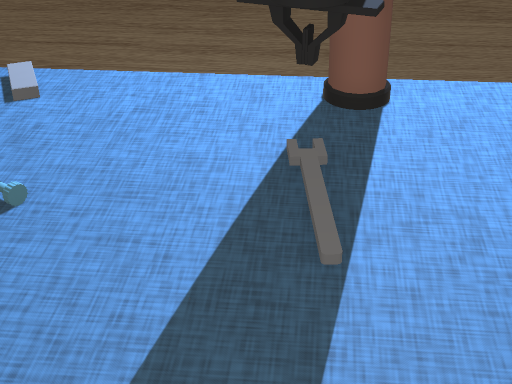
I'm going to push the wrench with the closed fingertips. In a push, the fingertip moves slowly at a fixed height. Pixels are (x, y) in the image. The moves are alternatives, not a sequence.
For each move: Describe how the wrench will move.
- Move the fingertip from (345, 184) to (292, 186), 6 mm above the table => It slides, and turns counterclockwise by about 20° (seen from above).
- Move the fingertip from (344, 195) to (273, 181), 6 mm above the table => It slides, and turns clockwise by about 30° (seen from above).
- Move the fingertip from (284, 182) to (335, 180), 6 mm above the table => It slides, and turns clockwise by about 20° (seen from above).
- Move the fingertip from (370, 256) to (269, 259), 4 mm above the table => It slides, and turns clockwise by about 25° (seen from above).
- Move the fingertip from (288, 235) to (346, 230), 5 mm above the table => It slides, and turns counterclockwise by about 15° (seen from above).
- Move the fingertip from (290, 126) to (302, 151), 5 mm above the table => It slides along with almost no turn.
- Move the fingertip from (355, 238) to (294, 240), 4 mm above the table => It slides, and turns clockwise by about 20° (seen from above).
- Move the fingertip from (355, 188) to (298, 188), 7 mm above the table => It slides, and turns clockwise by about 20° (seen from above).
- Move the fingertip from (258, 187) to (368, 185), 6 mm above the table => It slides, and turns clockwise by about 25° (seen from above).
